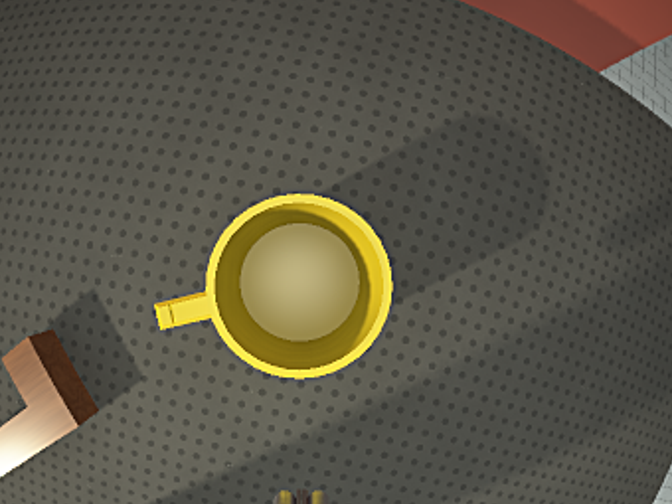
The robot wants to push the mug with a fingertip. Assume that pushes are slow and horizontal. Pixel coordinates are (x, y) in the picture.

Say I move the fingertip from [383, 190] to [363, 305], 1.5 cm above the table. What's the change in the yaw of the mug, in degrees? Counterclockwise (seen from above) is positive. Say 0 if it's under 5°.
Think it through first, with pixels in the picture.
In the picture, it goes mostly down.
The center of mass is at [287, 286].
The push's line passes right of the center of mass.
Pushing down, right of the center of mass, turns it clockwise.
Answer: -43
